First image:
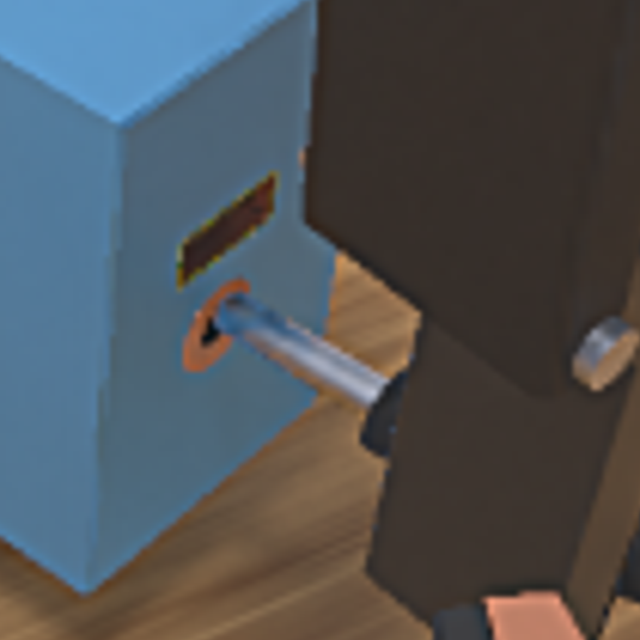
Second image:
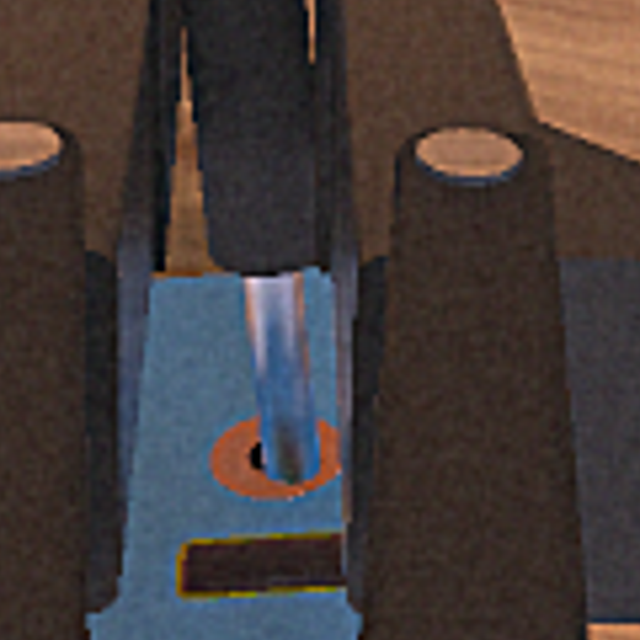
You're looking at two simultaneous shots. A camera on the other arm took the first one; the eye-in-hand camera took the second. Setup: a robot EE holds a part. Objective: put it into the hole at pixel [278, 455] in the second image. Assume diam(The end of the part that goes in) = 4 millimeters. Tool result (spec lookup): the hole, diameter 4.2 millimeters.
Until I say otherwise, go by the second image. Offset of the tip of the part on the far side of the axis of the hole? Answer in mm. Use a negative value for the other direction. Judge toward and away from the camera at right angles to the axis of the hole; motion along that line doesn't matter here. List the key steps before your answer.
The second image: tip at x=292, y=472, hole at x=278, y=455
The first image: tip at x=224, y=307, hole at x=216, y=325
Let g be the gap along the axis, d the offset away from the second image's camera, and s the offset to the right in the second image
s ≈ 0.9 mm
In the second image it looks -1.2 mm out along the axis: 0.81 g + 0.59 d = -1.2
In the first image it looks -1.7 mm across the axis (down is positive): 0.61 d + 0.79 s = -1.7
Solving: g = 1.4 mm, d = -4.0 mm
So: -4.0
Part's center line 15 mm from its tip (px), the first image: x=360, y=390
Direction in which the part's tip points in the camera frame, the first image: [-0.74, -0.50, 0.46]
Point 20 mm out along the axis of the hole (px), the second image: x=251, y=205
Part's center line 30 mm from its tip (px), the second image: x=251, y=81
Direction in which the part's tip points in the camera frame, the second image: [0.10, 0.94, 0.33]
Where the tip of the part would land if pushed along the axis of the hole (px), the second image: x=294, y=489
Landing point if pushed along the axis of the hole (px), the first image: x=211, y=299
